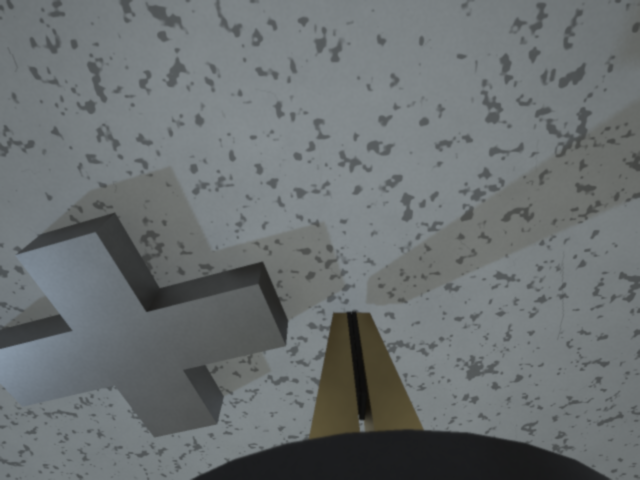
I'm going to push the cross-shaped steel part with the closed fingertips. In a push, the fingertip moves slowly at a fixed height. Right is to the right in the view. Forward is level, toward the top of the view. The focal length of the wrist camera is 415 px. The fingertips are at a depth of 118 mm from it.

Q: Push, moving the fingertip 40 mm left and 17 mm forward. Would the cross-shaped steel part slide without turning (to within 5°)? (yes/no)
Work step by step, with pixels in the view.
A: The push goes from (350, 323) to (200, 273).
In the view, it goes mostly left.
The center of mass is at (136, 337).
The push's line passes above the center of mass.
Pushing left, above the center of mass, turns it counterclockwise.
Answer: no

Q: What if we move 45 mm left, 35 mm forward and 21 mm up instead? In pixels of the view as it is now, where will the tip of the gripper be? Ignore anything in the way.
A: (136, 255)
